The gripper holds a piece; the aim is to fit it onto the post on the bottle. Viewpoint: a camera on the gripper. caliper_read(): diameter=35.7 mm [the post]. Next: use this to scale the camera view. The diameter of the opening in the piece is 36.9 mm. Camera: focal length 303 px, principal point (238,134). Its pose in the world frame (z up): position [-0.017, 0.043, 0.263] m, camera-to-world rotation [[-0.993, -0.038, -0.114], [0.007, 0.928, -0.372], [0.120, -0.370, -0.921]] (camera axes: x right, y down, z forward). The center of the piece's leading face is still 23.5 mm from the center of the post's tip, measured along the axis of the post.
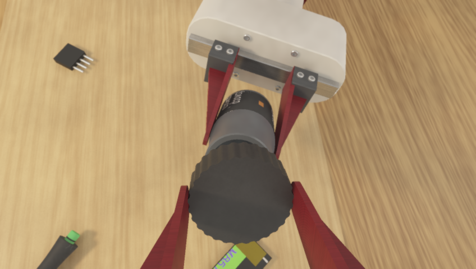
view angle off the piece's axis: 34°
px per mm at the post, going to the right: 2.0
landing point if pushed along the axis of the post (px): (242,160)

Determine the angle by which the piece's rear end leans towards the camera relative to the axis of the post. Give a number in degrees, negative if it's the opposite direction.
0

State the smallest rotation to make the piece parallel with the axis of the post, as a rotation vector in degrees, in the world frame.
[0, 6, -6]
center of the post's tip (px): (238,165)

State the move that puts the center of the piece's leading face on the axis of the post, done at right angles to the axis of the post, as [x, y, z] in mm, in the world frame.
[2.0, 2.0, -2.5]
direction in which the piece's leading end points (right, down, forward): [-0.07, -0.41, 0.91]

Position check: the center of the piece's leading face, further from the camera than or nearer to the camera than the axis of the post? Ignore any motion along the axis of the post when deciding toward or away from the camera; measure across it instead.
nearer

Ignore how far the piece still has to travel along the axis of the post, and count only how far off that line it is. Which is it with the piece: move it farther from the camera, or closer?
Move it farther from the camera, 3.3 mm.
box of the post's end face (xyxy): [205, 134, 271, 193]
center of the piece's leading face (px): (239,185)

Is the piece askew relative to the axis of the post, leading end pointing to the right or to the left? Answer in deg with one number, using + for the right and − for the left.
-9

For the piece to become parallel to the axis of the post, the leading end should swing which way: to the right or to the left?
right
